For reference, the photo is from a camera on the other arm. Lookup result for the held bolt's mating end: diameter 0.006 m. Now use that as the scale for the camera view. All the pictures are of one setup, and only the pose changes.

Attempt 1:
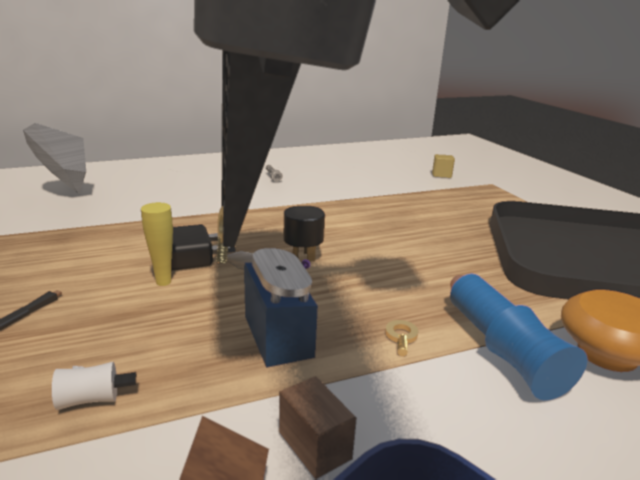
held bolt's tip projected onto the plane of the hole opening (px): (221,262)
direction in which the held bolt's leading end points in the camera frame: [-0.11, 0.98, 0.18]

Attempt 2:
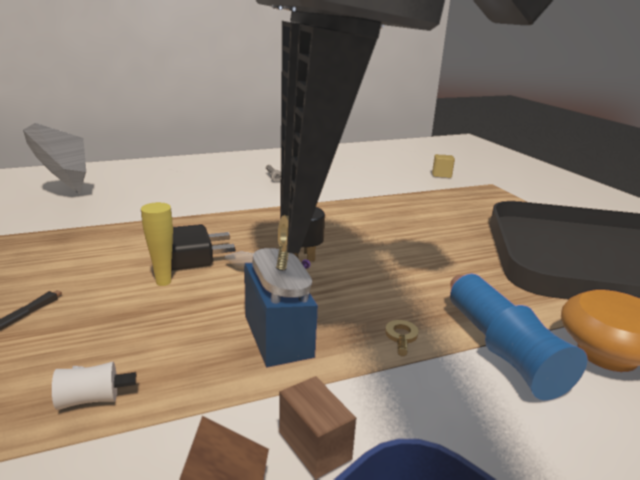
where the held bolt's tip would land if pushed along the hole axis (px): (281,268)
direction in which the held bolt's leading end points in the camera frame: [-0.17, 0.91, 0.38]

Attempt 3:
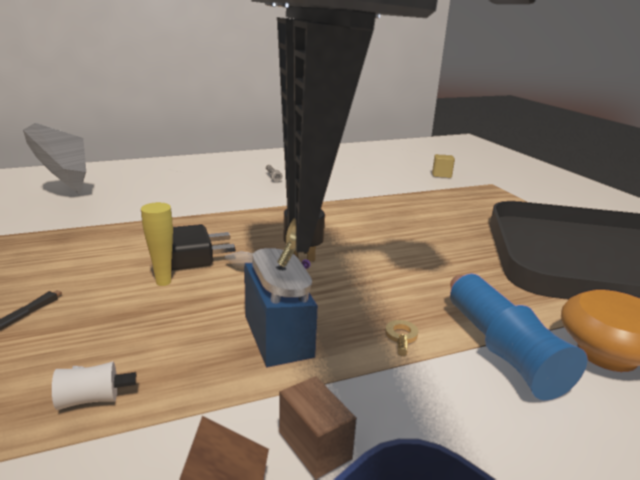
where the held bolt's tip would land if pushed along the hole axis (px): (280,270)
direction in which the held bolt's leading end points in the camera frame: [-0.47, 0.84, 0.28]

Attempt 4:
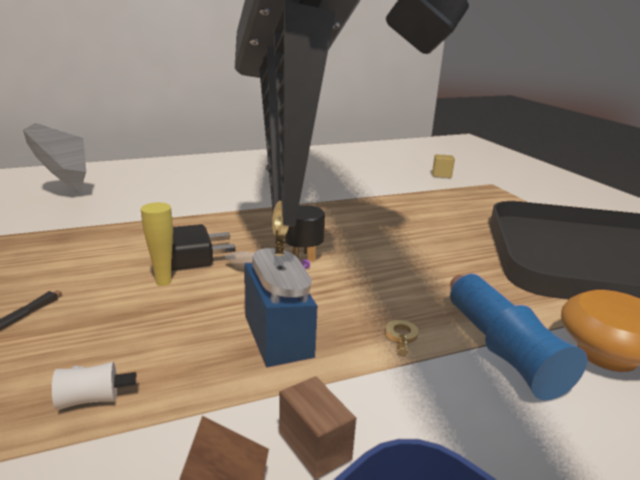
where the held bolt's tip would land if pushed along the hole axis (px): (277,268)
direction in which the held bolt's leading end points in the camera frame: [-0.04, 0.99, -0.13]

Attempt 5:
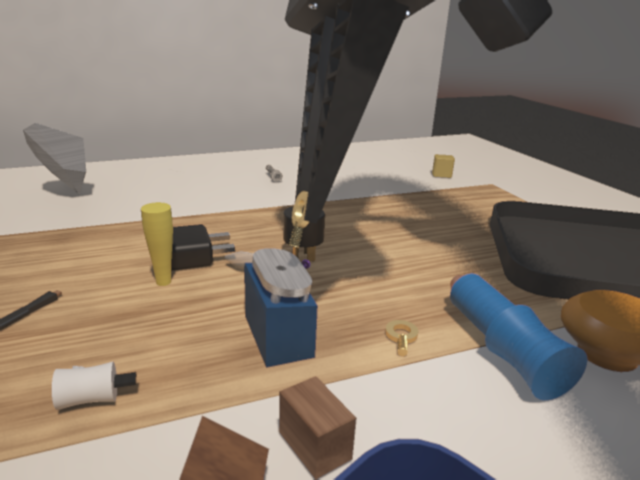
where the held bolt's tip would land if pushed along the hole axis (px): (289,270)
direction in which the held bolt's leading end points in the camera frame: [-0.24, 0.97, 0.06]

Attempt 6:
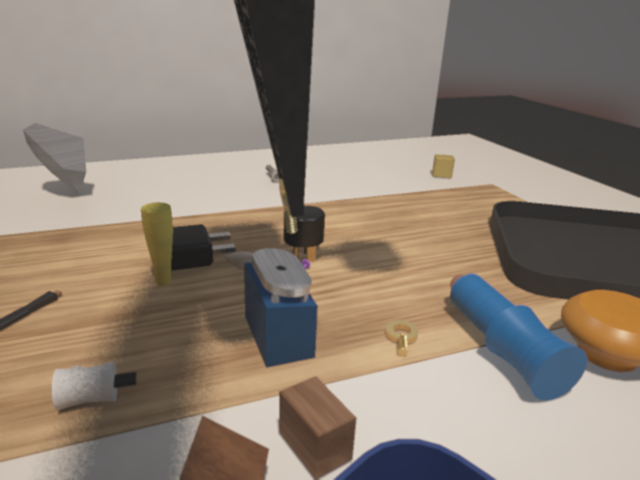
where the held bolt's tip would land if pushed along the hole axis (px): (285,270)
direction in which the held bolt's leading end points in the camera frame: [0.08, 0.85, 0.52]
